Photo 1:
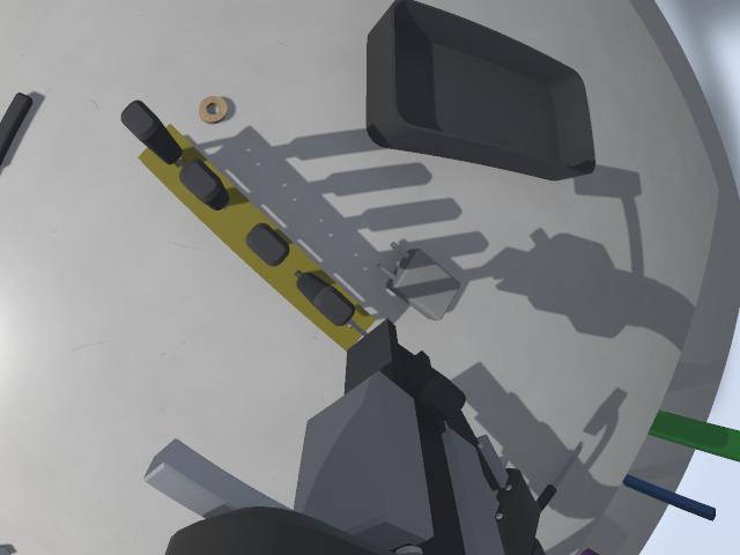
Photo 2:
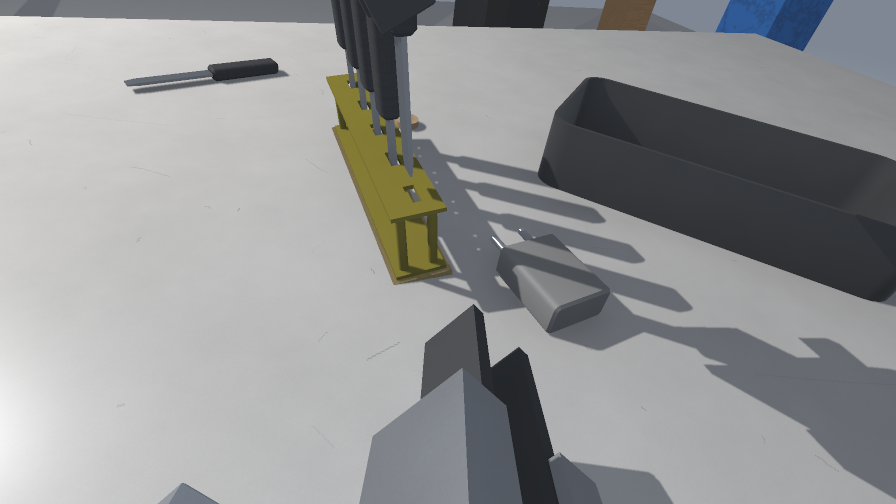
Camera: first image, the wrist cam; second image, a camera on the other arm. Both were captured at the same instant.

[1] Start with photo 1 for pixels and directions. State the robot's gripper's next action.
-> Move the held knife 3.0 mm right and 2.9 mm down in the image. Then push it straight in.
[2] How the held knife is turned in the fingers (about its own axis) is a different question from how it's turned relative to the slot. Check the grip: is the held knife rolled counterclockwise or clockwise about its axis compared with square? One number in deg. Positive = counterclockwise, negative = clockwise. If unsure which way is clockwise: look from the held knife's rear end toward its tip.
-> 0
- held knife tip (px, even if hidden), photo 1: (344, 317)
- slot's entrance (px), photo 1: (345, 318)
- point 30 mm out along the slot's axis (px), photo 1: (359, 330)
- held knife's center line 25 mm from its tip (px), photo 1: (356, 327)
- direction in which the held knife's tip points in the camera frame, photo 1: [-0.31, -0.11, 0.95]
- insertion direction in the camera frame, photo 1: [-0.31, -0.11, 0.95]
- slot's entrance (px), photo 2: (412, 193)
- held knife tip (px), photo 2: (408, 171)
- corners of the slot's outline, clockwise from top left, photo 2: (402, 186), (413, 184), (422, 200), (410, 203)
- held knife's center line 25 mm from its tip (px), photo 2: (405, 123)
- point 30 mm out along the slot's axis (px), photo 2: (408, 137)
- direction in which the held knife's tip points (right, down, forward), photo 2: [-0.01, 0.73, 0.68]
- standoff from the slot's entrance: 9.9 mm
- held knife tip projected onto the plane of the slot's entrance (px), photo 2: (409, 189)
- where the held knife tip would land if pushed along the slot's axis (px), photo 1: (340, 313)
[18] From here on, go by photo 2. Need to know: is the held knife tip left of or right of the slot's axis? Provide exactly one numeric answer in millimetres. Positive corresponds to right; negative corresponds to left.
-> -1.1
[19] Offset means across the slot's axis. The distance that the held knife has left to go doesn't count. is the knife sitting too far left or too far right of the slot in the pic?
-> too far left
